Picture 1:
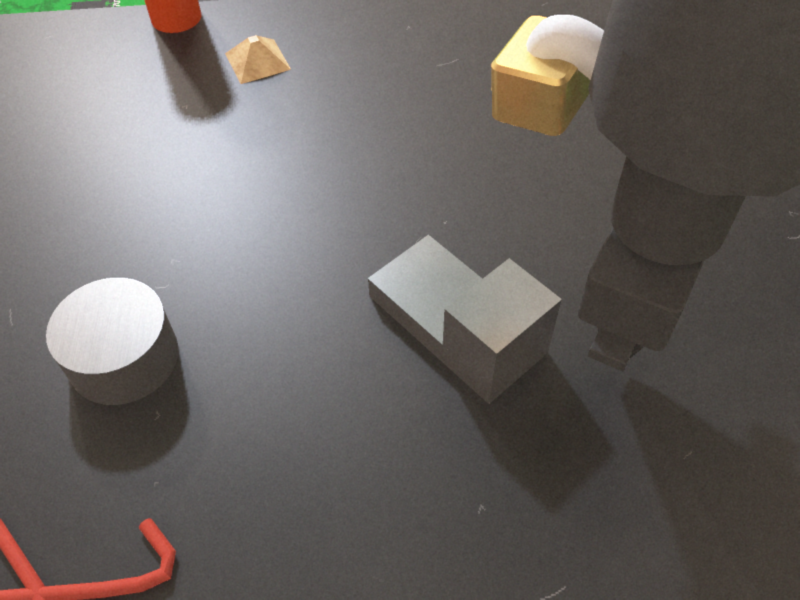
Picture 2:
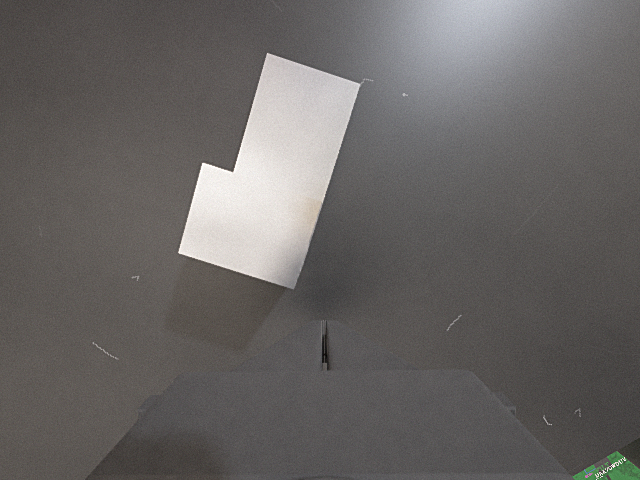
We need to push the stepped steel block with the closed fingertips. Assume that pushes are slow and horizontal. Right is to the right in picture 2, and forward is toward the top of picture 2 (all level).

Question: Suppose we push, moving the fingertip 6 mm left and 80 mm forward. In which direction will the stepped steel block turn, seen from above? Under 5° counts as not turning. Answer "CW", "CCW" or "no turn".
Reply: CCW
